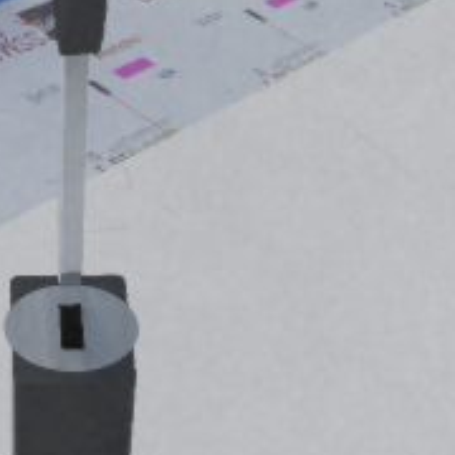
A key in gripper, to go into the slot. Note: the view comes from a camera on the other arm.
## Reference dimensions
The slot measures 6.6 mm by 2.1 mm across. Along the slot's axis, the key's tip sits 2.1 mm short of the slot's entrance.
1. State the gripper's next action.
Swing the key's tail end 5° towards the camera, pivoting on its tip. Shift the key 4.0 mm towards the camera. Then guide it straight in.

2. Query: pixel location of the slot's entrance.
x=71, y=327

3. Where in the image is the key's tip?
x=68, y=280

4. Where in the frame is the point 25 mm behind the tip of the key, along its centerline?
x=74, y=18

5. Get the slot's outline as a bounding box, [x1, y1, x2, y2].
[58, 304, 84, 350]

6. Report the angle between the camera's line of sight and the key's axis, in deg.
57°

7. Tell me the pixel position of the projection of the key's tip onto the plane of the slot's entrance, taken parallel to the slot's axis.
x=68, y=299

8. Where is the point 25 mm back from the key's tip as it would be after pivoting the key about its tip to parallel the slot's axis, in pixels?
x=76, y=30

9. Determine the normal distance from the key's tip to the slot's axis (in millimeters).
4.1 mm
